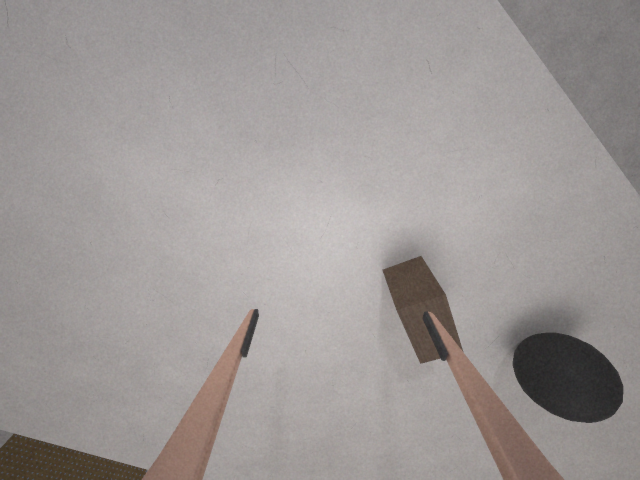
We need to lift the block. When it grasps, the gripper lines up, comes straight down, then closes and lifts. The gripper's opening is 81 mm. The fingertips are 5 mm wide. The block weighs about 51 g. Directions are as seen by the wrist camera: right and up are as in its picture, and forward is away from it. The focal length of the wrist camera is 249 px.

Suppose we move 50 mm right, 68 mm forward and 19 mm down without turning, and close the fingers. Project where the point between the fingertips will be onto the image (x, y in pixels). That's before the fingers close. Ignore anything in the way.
(398, 311)

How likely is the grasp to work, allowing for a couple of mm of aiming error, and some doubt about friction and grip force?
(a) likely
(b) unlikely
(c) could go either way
a
